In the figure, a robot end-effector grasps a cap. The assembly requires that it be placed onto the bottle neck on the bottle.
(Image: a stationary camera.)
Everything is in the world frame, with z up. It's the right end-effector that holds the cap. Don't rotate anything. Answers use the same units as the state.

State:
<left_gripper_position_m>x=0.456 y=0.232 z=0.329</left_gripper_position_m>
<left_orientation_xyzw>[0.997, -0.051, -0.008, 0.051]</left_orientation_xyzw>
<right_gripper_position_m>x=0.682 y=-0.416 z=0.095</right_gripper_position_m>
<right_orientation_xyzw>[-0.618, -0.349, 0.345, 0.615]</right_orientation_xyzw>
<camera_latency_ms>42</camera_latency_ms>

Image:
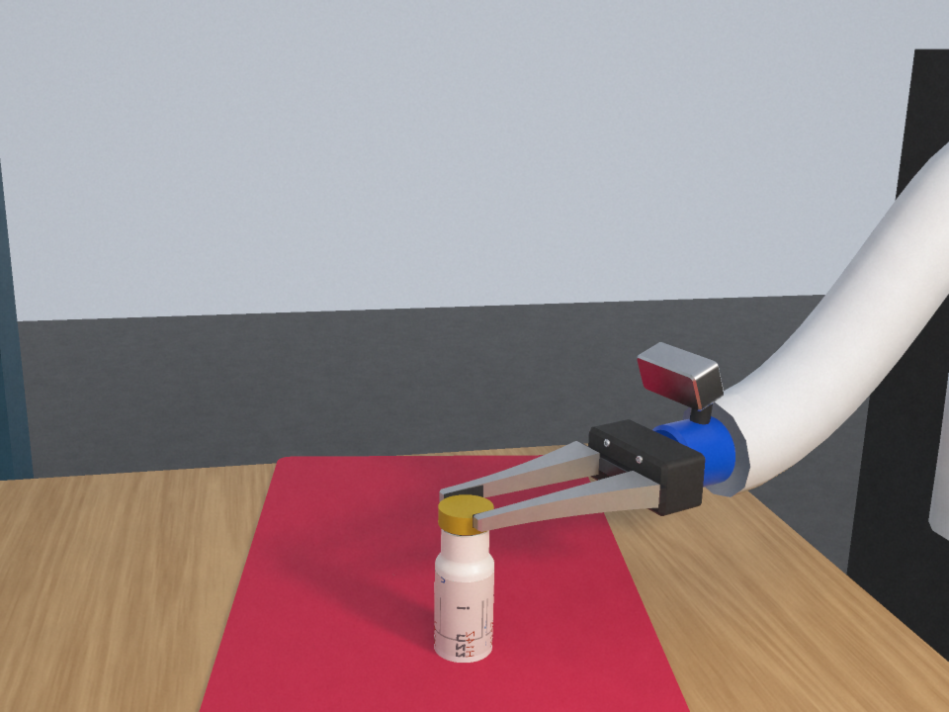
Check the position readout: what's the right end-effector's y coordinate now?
-0.416 m
